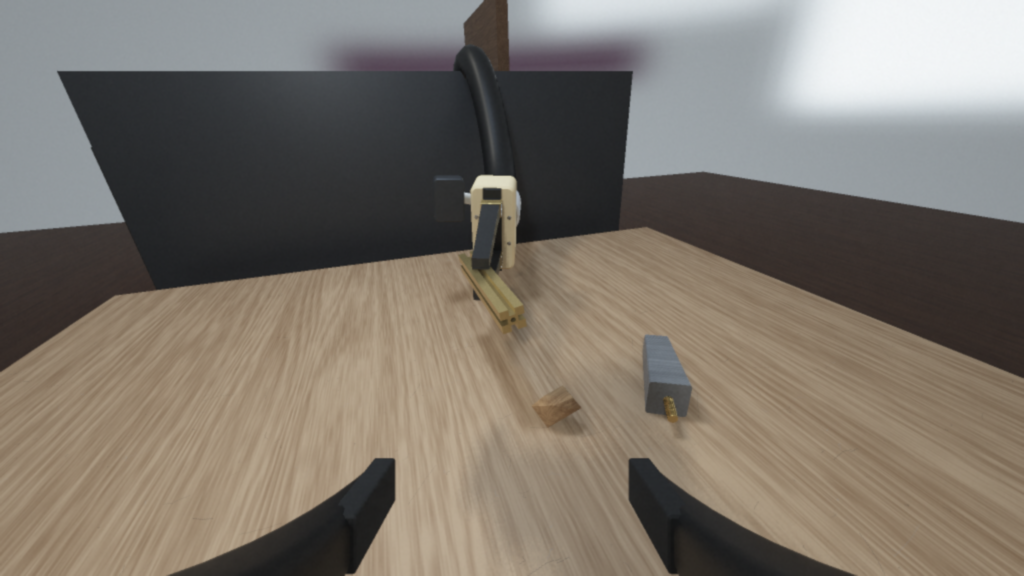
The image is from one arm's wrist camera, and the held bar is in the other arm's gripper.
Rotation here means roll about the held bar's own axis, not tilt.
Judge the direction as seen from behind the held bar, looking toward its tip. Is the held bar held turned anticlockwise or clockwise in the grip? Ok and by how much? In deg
8 degrees clockwise
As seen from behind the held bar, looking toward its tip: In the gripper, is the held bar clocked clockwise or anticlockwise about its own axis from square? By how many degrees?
8 degrees clockwise
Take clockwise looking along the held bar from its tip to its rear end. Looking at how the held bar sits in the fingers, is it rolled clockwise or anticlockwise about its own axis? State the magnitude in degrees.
8 degrees anticlockwise
